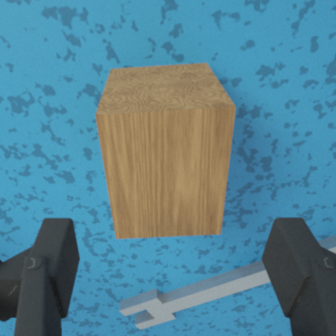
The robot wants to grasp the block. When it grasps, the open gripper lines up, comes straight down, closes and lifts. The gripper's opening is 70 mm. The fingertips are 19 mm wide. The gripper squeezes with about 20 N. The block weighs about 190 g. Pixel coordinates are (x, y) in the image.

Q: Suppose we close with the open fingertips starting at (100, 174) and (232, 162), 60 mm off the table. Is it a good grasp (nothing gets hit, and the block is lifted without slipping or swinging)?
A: Yes.
